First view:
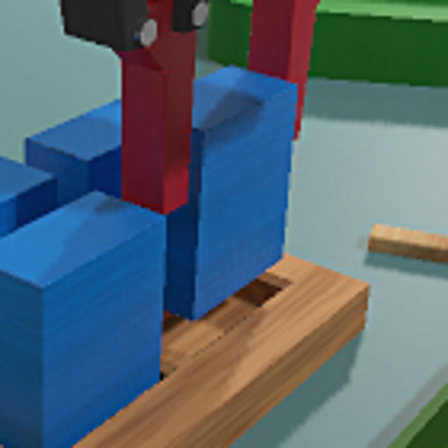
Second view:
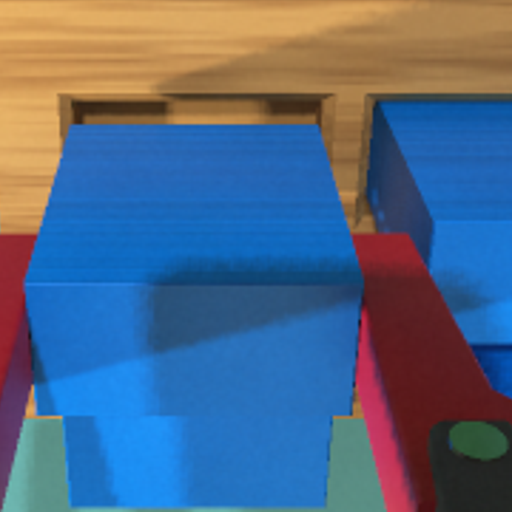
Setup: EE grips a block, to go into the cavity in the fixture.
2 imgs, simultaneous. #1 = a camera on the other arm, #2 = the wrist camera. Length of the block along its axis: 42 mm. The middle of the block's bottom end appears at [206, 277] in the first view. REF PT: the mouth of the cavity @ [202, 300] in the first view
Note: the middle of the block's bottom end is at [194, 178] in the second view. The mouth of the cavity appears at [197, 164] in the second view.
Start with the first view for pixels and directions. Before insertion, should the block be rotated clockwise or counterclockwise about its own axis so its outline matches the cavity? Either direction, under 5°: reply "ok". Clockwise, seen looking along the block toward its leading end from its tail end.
ok
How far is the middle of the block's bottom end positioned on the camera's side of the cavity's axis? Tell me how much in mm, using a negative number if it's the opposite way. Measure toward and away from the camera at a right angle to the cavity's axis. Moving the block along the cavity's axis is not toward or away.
-0.1
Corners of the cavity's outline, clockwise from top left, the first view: [114, 319], [213, 255], [284, 282], [189, 351]
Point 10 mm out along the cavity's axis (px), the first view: [204, 260]
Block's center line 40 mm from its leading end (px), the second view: [194, 341]
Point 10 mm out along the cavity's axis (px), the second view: [197, 195]
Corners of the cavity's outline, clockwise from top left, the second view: [69, 104], [324, 104], [316, 222], [77, 222]
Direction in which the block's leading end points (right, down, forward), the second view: [0.00, -0.45, 0.89]
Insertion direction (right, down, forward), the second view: [0.00, -0.45, 0.89]
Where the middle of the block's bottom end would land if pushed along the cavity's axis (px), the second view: [194, 161]
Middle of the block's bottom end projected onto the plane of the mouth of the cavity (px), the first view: [205, 300]
